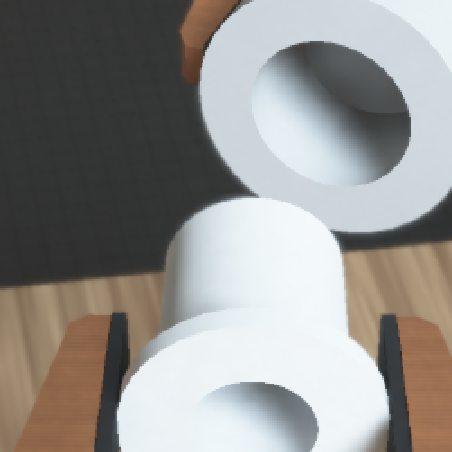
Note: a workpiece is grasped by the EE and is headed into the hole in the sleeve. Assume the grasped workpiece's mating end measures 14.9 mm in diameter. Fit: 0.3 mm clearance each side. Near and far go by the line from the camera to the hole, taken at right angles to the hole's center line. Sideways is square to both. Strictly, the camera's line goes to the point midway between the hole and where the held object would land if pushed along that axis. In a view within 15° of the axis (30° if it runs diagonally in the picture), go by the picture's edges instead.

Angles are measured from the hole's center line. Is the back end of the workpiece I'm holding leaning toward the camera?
Yes.

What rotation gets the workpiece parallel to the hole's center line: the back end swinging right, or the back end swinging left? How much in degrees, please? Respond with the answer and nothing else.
left, 19°

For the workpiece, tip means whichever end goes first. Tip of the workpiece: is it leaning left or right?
Left.

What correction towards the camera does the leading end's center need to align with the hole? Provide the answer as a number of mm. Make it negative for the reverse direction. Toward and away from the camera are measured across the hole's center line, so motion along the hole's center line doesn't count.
+2.7

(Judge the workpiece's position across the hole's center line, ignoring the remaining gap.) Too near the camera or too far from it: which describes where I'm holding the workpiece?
Too far from it.

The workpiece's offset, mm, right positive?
1.5 mm
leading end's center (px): [253, 270]
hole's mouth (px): [329, 116]
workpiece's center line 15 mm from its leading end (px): [252, 392]
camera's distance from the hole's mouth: 13.8 cm
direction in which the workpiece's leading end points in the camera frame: [0.03, -0.60, 0.80]
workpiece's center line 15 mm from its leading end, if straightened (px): [183, 385]
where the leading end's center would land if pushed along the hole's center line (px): [330, 144]
